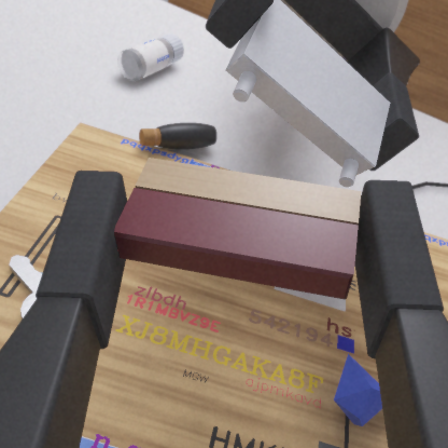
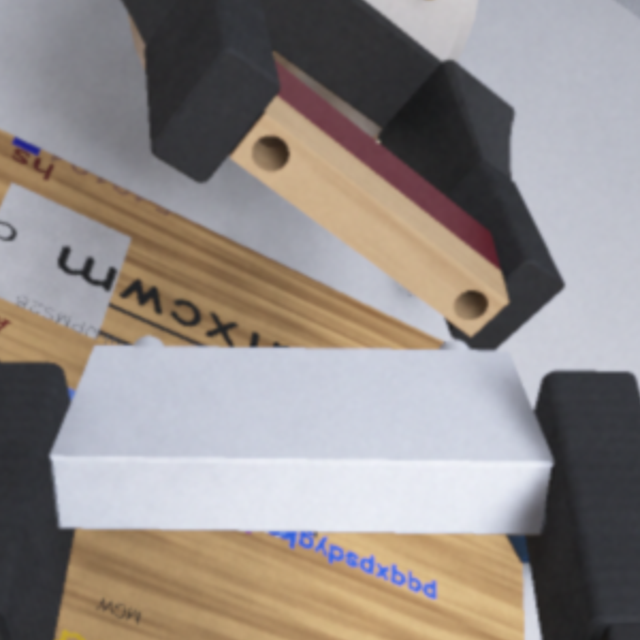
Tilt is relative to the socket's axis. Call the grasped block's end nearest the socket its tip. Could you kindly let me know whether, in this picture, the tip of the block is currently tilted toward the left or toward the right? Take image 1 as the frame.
The tip is tilted toward the left.
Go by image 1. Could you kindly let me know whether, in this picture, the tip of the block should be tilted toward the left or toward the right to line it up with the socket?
The tip should be tilted toward the right.
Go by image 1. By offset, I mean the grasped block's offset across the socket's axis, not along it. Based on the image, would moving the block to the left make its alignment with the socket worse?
No
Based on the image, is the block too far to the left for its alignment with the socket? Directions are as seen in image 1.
No
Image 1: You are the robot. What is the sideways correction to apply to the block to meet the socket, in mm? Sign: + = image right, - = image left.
-8 mm
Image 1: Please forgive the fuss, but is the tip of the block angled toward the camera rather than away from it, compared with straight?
No
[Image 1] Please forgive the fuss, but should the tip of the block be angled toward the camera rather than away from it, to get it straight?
Yes
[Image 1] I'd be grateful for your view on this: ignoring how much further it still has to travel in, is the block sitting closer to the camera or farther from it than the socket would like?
farther
